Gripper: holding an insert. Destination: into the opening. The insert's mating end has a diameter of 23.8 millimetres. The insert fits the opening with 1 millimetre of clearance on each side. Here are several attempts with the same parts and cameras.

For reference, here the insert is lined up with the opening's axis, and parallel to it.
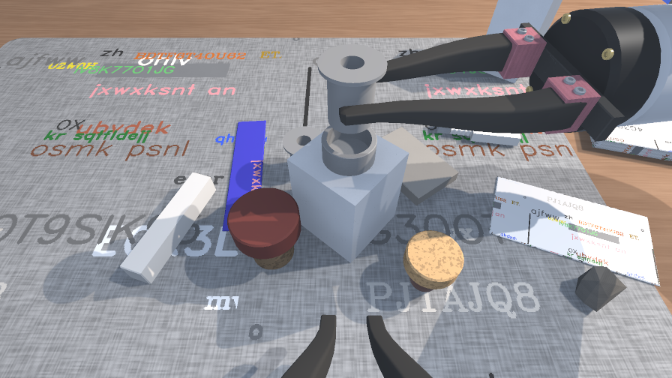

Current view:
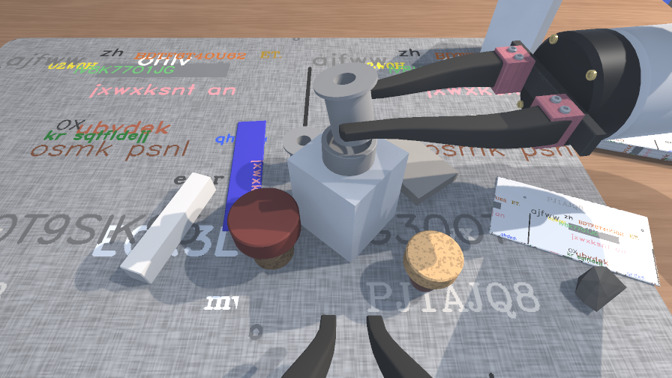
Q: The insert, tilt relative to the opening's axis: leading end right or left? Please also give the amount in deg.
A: right, 10.3°
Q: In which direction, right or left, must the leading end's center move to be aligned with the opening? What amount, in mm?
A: left, 2 mm
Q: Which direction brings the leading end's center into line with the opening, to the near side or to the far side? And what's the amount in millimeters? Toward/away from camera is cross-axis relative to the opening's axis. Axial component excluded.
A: 0 mm
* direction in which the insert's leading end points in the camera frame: [0.17, 0.68, 0.71]

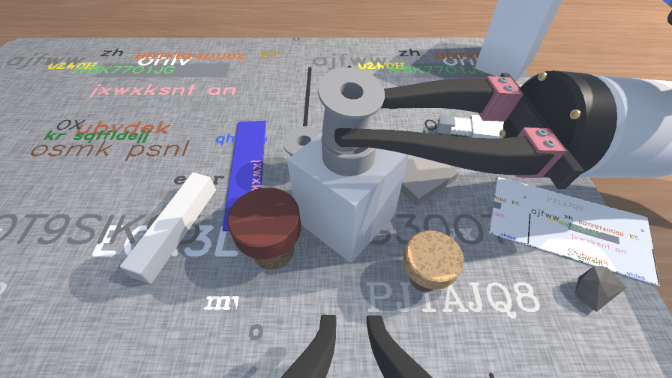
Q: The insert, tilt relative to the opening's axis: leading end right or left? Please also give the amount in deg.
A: left, 6.5°
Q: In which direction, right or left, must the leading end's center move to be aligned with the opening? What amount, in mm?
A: right, 4 mm
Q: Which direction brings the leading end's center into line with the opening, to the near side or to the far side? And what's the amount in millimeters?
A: far side, 1 mm
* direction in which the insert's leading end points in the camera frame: [-0.11, 0.50, 0.86]

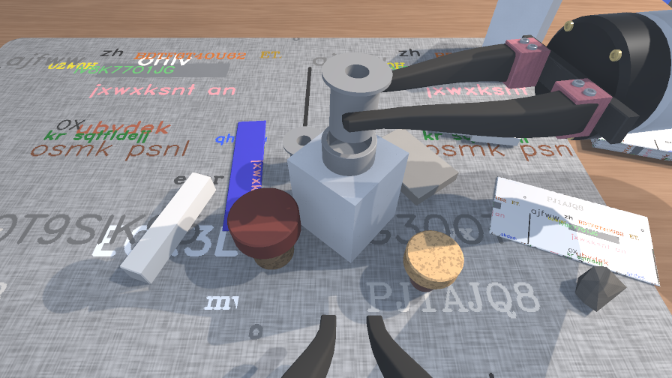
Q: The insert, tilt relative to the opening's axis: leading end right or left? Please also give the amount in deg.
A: left, 2.3°
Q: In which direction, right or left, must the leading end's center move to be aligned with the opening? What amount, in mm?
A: left, 1 mm
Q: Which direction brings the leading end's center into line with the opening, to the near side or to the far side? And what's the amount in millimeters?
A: far side, 6 mm
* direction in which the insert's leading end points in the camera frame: [-0.04, 0.63, 0.78]

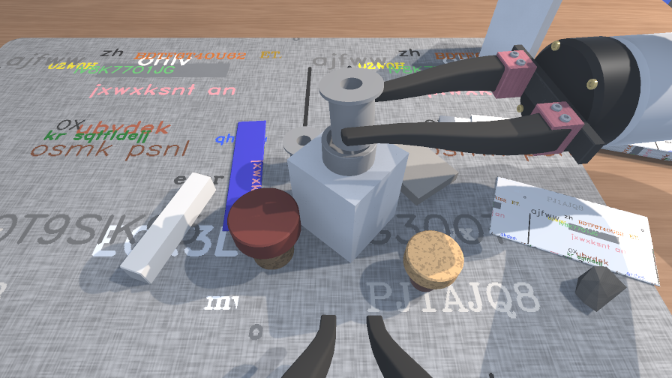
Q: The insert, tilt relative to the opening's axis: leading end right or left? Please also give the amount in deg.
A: right, 4.0°
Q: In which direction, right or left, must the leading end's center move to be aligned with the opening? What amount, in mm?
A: left, 2 mm
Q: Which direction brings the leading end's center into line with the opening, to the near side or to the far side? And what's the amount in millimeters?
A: far side, 1 mm
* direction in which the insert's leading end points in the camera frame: [0.06, 0.68, 0.73]
